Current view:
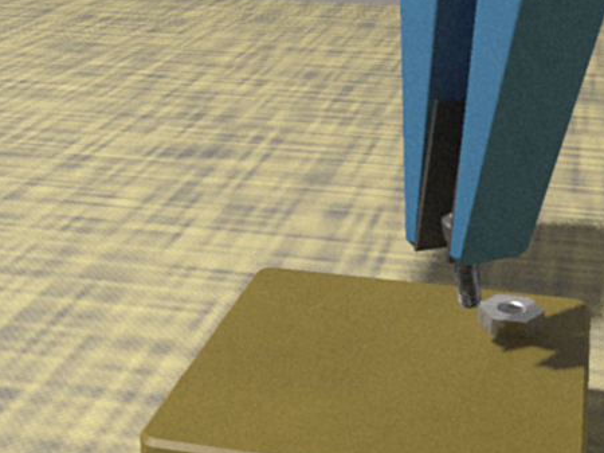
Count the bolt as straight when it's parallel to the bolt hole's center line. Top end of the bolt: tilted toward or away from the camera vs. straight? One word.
toward

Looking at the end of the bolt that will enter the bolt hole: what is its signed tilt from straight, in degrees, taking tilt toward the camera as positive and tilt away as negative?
-18°

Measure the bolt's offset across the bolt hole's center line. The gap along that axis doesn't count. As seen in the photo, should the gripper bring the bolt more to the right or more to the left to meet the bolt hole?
It should bring it more to the right.

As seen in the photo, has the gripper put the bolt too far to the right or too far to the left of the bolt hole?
It has put it too far to the left.

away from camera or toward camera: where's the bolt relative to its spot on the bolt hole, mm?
toward camera, 10 mm

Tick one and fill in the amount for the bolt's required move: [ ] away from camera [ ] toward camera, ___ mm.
Away from camera, 10 mm

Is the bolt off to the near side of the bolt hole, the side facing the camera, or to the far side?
near

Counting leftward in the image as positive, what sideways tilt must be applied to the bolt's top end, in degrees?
-7°

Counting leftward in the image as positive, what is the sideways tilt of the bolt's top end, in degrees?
7°

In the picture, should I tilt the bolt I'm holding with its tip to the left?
Yes
